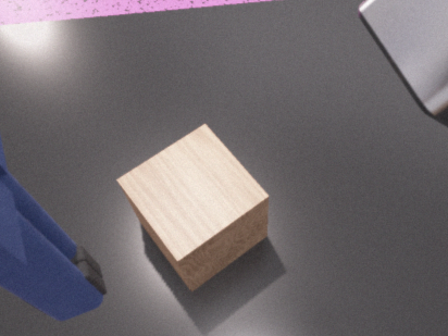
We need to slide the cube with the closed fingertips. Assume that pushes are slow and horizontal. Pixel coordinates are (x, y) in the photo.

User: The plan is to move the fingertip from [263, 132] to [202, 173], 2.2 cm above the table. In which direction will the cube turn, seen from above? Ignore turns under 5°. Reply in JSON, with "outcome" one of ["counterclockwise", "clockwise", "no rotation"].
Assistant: {"outcome": "counterclockwise"}

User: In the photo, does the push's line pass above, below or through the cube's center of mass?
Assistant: Above it

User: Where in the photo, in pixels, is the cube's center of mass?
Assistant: [198, 210]

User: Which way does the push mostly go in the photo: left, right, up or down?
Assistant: left
